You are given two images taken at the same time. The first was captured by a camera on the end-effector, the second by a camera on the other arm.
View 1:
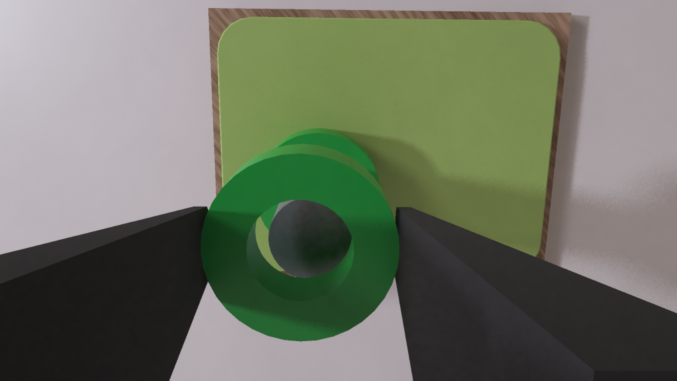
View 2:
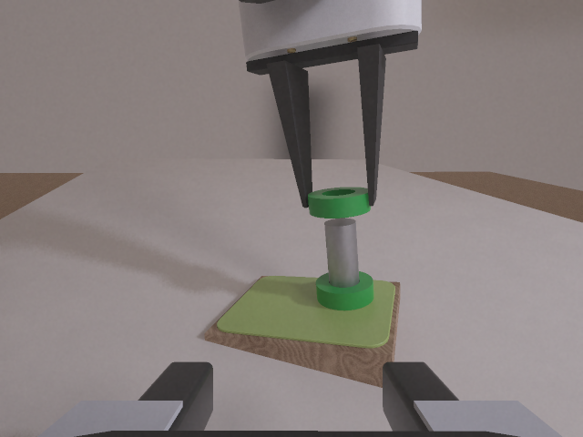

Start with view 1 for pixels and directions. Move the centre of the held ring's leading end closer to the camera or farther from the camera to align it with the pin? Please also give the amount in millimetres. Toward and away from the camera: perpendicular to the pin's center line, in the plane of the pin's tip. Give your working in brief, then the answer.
View 1: leading end at (303, 232), pin at (312, 239)
View 2: leading end at (339, 210), pin at (339, 222)
Let g be the gap along the axis, d the offset away from view 1's camera, and s the offset to the right in view 1
s ≈ -2.1 mm
In view 1 it looks -1.3 mm out along the axis: 0.33 g + 0.94 d + 0.02 s = -1.3
In view 2 it looks 7.4 mm out along the axis: 0.97 g + 0.24 d + 0.09 s = 7.4
Solving: g = 8.9 mm, d = -4.5 mm
=> 4.5 mm farther
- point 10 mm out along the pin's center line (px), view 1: (309, 253)
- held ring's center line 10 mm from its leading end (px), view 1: (300, 247)
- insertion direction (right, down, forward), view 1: [0.00, -0.24, 0.97]
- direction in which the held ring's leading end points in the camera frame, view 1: [0.00, -0.24, 0.97]
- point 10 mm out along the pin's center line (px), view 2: (338, 207)
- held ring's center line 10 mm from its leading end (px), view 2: (338, 195)
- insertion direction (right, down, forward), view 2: [0.10, 0.97, 0.24]
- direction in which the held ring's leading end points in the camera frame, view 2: [0.10, 0.97, 0.24]
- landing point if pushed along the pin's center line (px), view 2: (340, 223)
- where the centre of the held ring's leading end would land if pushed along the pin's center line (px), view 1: (306, 220)
